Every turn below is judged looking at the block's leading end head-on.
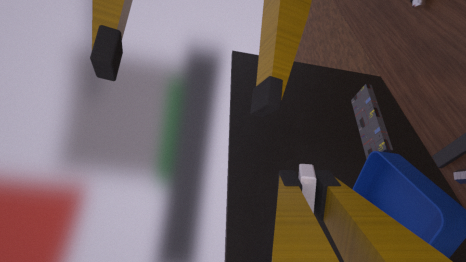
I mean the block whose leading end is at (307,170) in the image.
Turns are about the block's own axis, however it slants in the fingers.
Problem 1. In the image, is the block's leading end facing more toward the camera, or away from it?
toward
